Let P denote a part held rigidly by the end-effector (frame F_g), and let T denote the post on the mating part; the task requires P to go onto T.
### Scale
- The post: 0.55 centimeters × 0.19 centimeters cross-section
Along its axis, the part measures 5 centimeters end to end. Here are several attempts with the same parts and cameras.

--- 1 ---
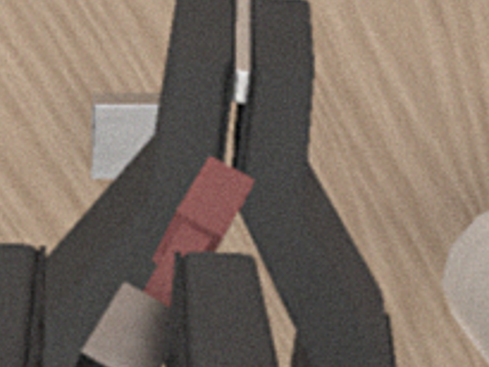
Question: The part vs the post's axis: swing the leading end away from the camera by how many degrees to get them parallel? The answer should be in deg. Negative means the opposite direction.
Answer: 3
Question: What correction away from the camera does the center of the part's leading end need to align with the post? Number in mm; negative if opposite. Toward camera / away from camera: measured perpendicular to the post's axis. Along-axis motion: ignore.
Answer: -3
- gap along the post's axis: 21 mm

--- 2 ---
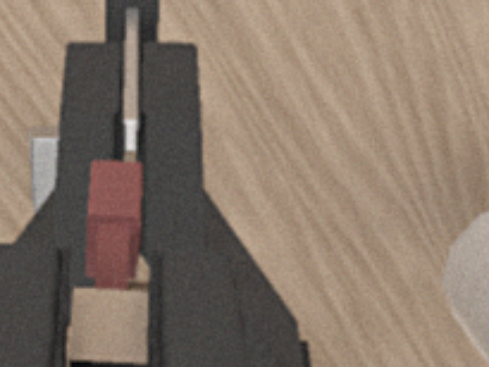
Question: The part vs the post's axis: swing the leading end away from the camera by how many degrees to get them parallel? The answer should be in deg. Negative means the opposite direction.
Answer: 0
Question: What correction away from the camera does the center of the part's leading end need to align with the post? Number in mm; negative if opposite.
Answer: 3
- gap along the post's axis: 17 mm
